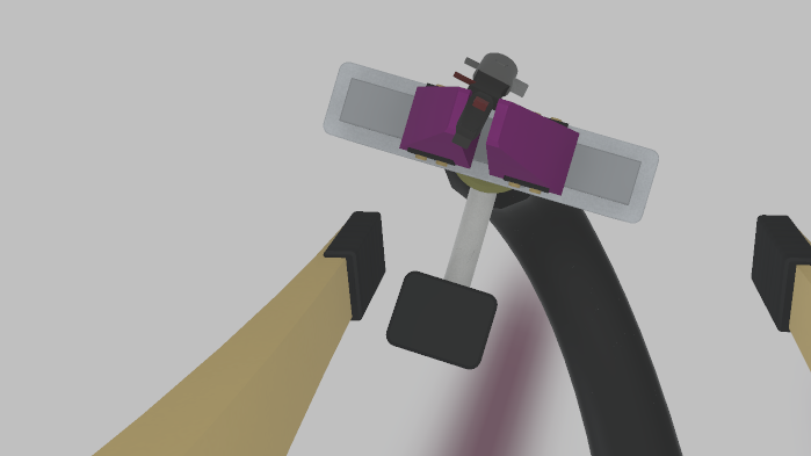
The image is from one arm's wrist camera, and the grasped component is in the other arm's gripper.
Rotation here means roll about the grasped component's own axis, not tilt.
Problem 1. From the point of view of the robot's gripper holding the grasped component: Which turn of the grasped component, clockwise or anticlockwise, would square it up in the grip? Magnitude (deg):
Clockwise, 12 degrees
